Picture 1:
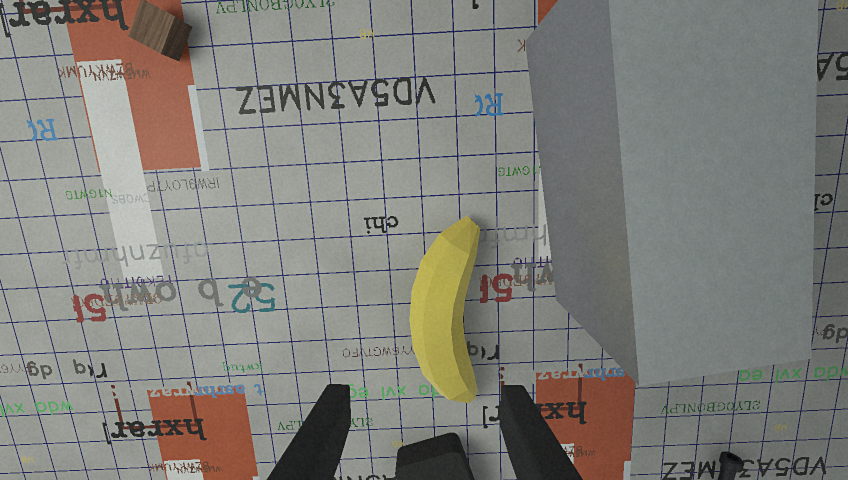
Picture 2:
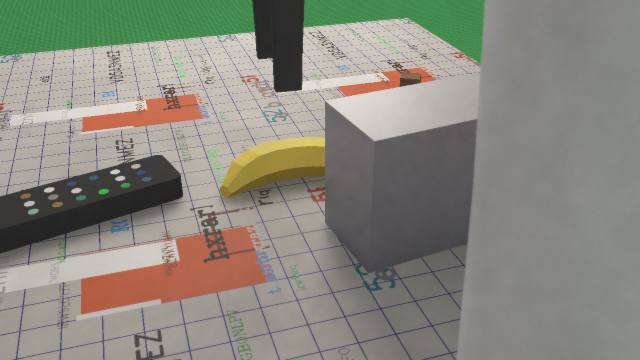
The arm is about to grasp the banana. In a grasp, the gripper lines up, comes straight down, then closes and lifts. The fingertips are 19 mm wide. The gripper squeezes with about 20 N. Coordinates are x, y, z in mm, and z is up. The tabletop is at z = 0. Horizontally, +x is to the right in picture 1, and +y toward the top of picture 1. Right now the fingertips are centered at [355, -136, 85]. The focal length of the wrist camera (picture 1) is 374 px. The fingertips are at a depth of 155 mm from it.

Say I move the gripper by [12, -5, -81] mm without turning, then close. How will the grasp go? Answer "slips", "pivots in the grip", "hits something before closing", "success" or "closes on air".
success
